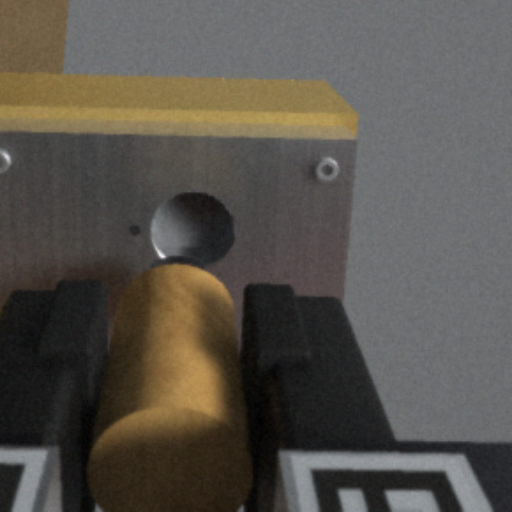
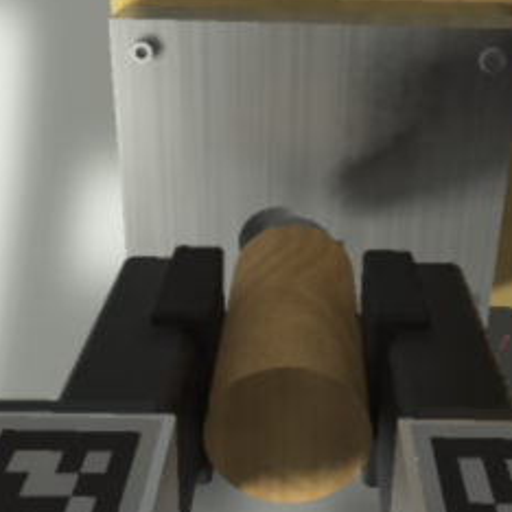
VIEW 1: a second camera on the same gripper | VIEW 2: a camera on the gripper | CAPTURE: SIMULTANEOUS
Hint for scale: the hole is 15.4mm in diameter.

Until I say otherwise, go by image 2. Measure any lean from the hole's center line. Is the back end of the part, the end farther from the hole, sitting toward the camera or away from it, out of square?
Toward the camera
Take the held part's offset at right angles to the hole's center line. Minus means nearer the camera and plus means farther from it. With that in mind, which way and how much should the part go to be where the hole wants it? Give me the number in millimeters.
+6 mm
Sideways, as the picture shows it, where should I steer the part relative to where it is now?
Further left
